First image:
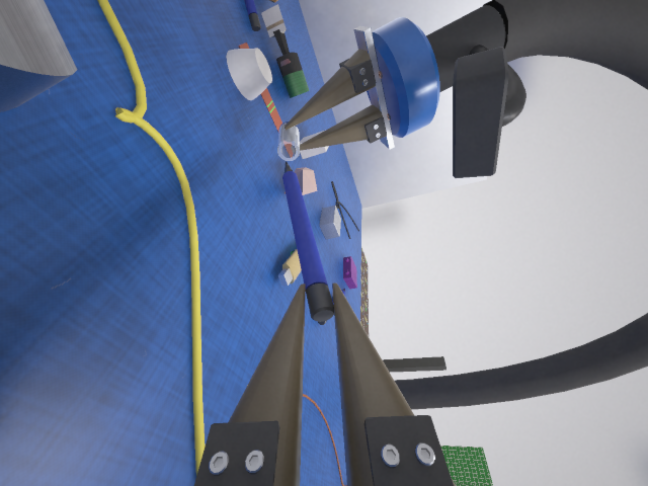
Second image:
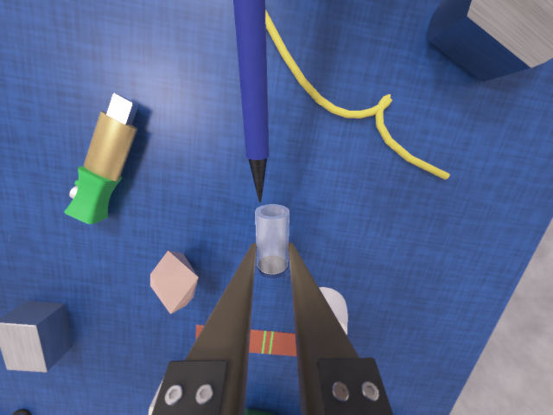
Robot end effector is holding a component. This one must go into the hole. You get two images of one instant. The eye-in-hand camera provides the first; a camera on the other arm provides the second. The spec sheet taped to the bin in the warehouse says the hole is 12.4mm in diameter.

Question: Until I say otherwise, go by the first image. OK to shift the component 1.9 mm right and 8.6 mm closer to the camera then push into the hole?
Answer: Not yet. Swing the component's back end 7.2° left and 3.0° farther from the camera, pivoting on its leading end. Then make that move, and push it straight in.

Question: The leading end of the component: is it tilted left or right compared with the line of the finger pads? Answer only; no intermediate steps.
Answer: left
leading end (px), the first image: [286, 162]
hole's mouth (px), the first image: [288, 150]
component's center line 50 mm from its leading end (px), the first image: [294, 194]
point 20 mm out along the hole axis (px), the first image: [288, 163]
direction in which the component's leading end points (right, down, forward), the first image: [-0.21, -0.68, 0.70]
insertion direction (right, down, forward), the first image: [-0.08, -0.72, 0.69]
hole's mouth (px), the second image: [272, 211]
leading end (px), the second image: [260, 202]
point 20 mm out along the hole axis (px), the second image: [272, 174]
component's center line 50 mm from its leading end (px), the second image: [254, 102]
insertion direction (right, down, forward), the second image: [-0.01, 0.91, 0.42]
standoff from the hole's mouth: 2.8 mm
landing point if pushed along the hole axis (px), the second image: [260, 206]
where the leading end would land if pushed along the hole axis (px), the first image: [286, 160]
